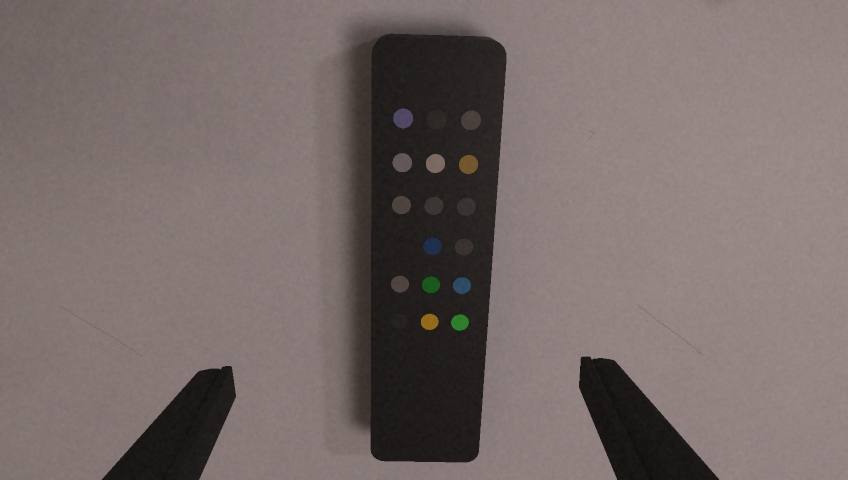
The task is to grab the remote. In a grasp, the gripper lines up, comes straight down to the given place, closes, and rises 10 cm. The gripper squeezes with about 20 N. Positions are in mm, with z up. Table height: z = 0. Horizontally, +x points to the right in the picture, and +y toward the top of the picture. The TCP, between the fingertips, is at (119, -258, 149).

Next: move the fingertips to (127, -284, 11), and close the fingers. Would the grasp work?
Yes.

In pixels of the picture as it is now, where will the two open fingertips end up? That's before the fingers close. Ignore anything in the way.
(351, 246) and (512, 241)
